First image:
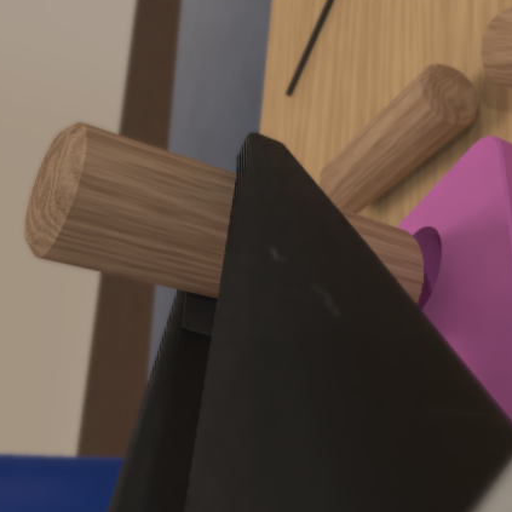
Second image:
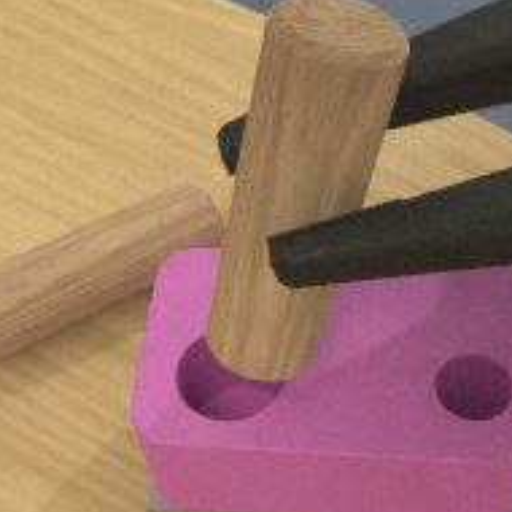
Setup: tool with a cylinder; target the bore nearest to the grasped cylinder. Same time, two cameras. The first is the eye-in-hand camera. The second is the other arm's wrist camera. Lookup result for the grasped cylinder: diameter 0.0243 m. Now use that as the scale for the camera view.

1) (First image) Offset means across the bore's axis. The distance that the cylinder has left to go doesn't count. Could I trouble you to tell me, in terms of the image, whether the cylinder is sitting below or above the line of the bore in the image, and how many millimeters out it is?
Below, 3.4 mm
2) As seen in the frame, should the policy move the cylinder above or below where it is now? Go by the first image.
Above
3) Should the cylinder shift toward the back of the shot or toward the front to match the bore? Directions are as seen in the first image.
Toward the back
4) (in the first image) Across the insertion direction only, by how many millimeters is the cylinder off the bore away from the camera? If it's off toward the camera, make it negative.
-6.7 mm
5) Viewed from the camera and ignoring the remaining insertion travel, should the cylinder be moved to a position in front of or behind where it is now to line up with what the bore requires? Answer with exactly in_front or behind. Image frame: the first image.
behind
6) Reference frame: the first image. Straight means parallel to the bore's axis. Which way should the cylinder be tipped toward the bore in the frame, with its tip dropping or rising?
dropping
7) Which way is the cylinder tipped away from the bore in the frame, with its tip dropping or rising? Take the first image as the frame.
rising
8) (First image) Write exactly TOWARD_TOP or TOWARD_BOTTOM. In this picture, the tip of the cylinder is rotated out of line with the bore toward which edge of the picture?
TOWARD_TOP
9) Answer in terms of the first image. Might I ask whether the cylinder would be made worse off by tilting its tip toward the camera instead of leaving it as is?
No
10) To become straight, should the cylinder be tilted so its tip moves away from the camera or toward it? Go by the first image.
It should be tilted so its tip moves toward the camera.
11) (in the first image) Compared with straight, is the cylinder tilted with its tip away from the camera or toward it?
It's tilted with its tip away from the camera.
